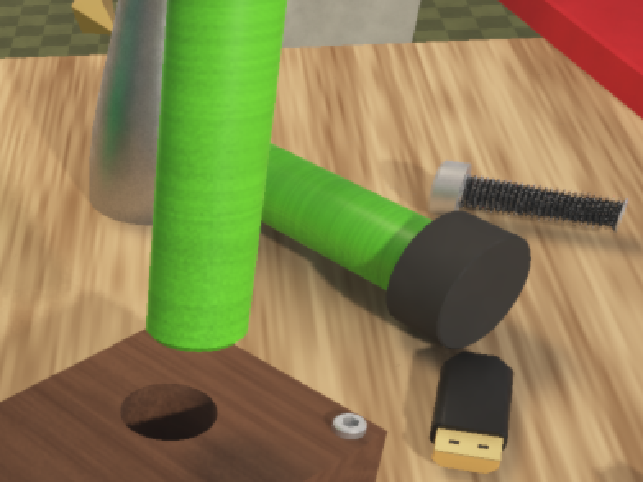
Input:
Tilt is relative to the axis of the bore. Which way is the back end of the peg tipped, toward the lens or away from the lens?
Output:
Away from the lens

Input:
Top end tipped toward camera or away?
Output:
away

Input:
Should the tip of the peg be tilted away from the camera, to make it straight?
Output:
Yes

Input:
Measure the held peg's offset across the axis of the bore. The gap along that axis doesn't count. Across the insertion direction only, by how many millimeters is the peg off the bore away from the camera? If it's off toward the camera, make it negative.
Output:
-2 mm

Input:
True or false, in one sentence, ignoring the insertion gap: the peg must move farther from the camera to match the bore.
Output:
True, it must move farther from the camera.

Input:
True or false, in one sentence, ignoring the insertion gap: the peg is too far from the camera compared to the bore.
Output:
False, it is not too far from the camera.

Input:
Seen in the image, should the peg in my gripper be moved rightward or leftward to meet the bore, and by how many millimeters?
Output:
Leftward, 4 mm

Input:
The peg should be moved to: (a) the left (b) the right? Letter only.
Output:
a
